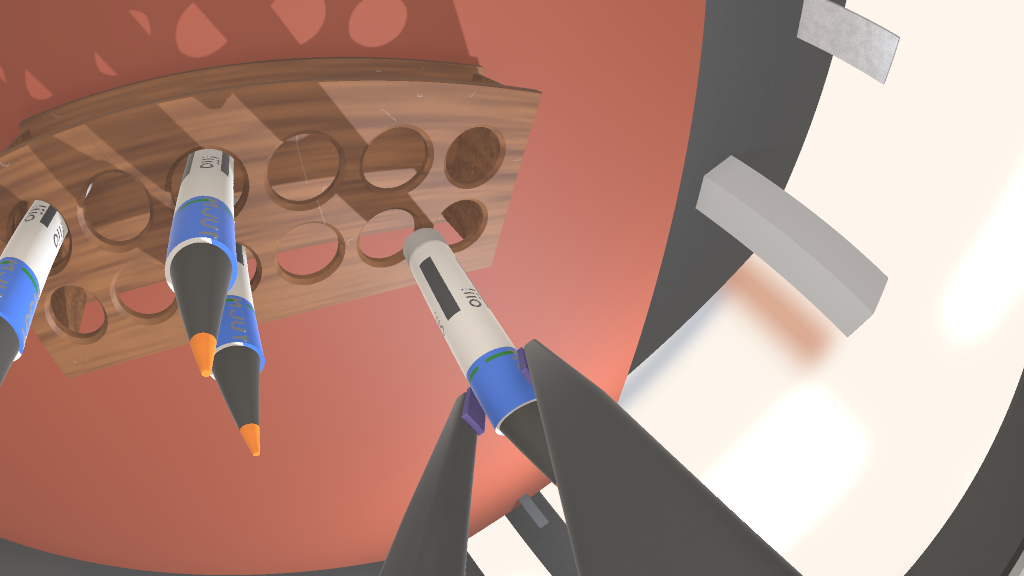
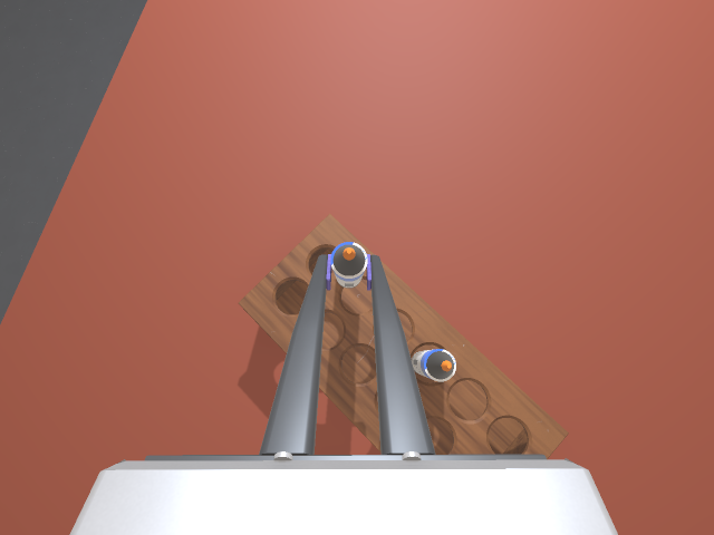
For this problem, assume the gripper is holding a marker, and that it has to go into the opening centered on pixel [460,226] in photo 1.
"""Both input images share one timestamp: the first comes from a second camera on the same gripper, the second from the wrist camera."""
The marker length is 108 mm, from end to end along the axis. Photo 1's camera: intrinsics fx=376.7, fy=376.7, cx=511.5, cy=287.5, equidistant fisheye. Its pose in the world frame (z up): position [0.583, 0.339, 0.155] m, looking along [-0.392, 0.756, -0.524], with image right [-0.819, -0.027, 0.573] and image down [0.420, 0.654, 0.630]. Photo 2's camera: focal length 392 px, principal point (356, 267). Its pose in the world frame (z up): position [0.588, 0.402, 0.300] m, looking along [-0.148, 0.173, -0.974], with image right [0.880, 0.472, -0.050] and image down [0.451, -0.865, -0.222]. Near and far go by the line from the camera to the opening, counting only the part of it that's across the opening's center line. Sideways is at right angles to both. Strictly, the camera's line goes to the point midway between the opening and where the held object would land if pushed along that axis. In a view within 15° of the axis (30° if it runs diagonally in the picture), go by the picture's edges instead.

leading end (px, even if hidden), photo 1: (422, 244)
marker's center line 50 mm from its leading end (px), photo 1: (473, 334)
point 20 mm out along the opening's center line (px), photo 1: (486, 254)
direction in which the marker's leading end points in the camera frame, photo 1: [-0.47, -0.63, 0.62]
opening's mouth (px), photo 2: (325, 263)
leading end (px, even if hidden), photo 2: (349, 275)
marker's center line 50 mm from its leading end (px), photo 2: (349, 267)
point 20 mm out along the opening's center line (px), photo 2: (321, 256)
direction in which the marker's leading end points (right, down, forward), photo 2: [-0.02, 0.11, 0.99]
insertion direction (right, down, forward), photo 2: [0.05, 0.22, 0.97]
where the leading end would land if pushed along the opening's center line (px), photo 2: (349, 276)
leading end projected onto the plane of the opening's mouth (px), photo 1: (421, 243)
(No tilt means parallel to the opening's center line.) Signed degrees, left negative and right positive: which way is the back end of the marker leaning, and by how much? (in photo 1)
-5°
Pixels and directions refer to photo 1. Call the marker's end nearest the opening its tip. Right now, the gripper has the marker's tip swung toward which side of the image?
Right
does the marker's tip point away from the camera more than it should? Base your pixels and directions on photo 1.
yes
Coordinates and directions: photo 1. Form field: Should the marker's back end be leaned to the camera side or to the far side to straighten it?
The back end should be leaned 6° to the far side.
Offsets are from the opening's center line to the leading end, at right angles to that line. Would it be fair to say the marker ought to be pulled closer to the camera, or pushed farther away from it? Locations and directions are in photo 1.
pushed
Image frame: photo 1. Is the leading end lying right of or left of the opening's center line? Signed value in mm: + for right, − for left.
-16.5
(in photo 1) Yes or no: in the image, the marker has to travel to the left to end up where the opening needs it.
No
